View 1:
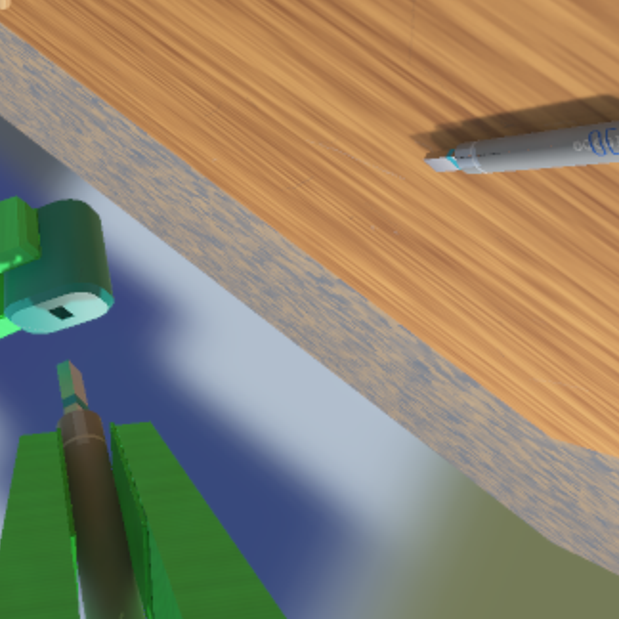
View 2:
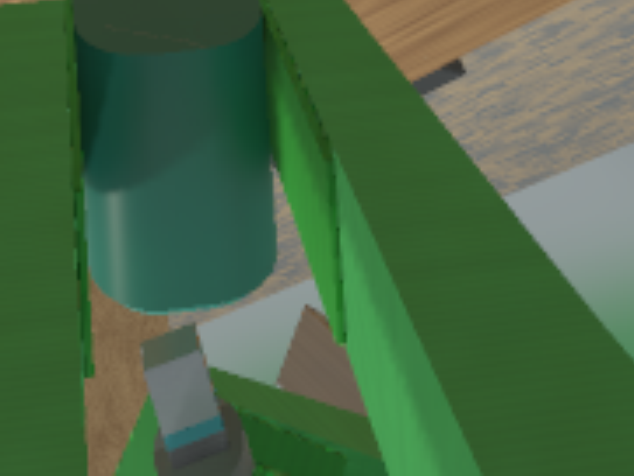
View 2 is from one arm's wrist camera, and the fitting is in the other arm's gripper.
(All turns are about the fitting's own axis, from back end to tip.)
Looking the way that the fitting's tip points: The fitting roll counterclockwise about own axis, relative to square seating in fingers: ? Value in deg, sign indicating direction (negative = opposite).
28.4
